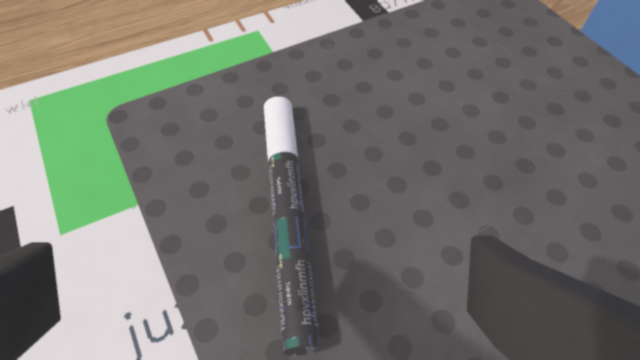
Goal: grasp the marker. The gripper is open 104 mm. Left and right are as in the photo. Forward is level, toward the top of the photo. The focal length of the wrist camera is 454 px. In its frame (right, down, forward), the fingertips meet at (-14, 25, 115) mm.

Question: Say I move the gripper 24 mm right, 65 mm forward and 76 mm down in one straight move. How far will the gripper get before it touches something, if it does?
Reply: All the way
